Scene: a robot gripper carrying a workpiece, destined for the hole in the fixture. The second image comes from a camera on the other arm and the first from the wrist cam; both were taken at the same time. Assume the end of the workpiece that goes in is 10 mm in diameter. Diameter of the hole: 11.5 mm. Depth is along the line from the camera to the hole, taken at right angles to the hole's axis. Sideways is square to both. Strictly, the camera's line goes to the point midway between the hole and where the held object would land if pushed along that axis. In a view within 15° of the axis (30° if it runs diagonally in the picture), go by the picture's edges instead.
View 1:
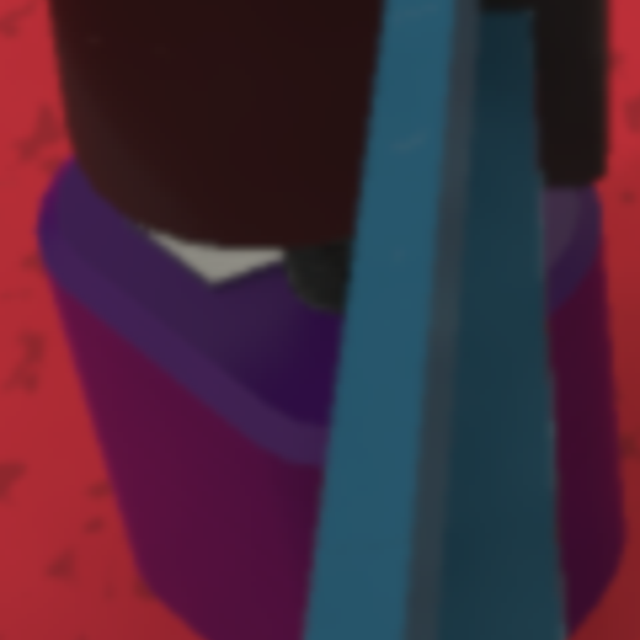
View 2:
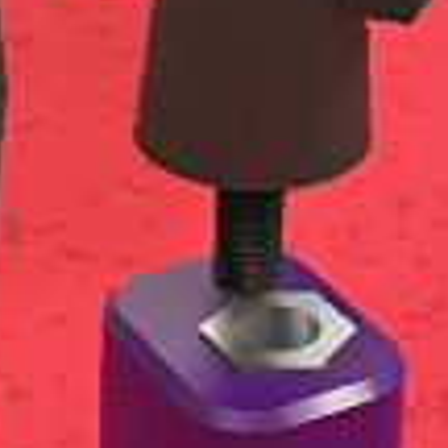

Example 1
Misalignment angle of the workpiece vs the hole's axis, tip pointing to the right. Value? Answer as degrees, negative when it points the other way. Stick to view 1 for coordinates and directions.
1

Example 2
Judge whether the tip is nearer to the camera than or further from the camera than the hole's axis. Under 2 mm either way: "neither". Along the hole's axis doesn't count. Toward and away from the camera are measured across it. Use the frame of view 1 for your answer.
Nearer

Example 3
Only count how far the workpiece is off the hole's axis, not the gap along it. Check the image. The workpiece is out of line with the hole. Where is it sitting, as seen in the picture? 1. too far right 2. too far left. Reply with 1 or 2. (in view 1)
1

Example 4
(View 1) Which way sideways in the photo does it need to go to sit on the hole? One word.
left

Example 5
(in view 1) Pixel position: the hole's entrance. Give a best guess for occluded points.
[259, 166]

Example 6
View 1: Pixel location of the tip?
[351, 260]

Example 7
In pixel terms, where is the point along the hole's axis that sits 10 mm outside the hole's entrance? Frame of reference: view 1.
[241, 81]

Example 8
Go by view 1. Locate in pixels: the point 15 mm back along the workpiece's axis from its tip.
[324, 129]

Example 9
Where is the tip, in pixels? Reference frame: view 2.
[245, 281]

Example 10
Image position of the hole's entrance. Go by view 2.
[279, 328]

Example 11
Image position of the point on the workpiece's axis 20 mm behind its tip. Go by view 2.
[252, 153]

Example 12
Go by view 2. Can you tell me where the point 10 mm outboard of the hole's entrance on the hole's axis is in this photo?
[281, 262]

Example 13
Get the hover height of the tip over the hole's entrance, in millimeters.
0

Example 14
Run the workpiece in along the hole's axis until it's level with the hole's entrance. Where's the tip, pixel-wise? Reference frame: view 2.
[245, 282]

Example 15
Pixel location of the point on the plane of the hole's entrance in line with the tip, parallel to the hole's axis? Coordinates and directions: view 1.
[352, 262]

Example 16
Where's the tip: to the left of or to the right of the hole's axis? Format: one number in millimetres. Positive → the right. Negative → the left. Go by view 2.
-5

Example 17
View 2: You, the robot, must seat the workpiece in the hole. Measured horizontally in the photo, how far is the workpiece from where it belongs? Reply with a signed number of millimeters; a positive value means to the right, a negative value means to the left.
-5 mm

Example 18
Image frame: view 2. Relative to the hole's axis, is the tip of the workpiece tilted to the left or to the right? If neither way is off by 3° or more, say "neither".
neither

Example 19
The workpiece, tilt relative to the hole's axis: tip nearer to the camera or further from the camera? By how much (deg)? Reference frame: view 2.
1° further

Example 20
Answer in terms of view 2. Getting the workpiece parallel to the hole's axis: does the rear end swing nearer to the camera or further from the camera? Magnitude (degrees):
1° further
